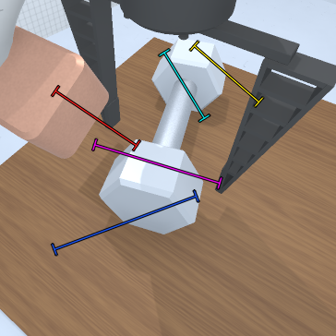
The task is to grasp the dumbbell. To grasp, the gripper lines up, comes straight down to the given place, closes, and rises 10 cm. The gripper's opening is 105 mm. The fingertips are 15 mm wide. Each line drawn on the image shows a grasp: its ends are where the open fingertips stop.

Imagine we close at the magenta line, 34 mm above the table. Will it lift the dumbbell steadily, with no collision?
No
